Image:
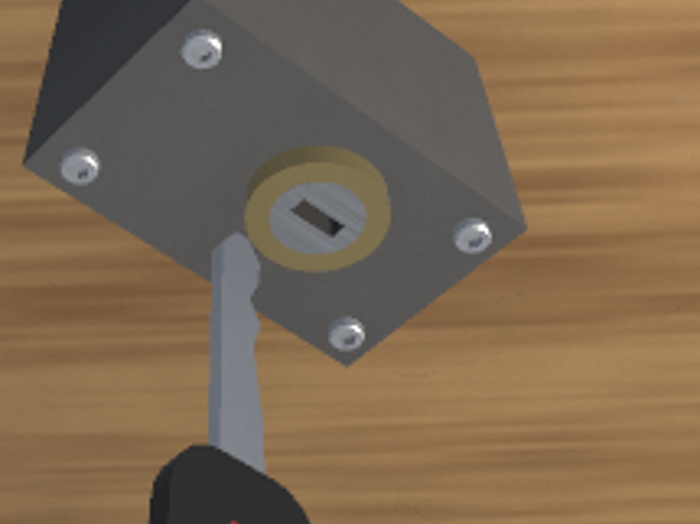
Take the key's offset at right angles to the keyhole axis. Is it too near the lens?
No

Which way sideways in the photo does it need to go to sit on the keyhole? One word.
right
